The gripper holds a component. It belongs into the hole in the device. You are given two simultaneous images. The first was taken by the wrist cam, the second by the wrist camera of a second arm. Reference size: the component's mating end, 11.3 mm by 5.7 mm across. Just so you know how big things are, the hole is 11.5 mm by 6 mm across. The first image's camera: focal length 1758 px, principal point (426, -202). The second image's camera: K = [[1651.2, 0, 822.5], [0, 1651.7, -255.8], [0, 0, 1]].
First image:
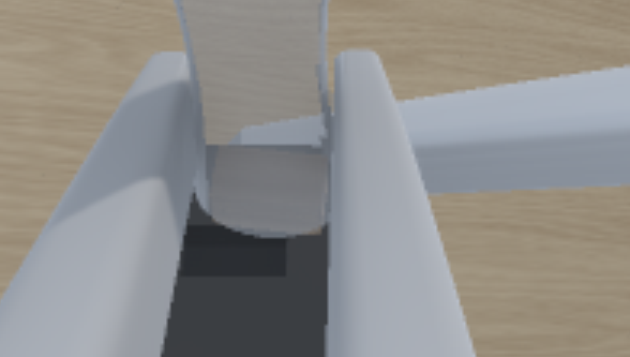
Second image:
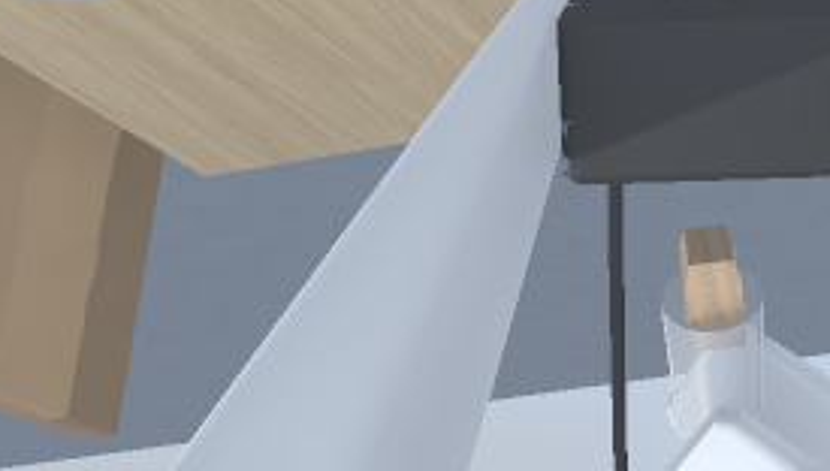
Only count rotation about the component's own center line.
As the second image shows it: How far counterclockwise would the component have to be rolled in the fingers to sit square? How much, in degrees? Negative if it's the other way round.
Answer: -7
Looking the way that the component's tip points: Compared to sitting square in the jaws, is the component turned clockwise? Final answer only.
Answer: yes
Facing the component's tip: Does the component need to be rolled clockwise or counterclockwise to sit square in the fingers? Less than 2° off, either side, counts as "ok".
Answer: clockwise
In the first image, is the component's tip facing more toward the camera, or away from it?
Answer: away
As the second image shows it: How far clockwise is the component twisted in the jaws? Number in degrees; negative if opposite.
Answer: -7
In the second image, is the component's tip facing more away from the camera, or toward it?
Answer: toward
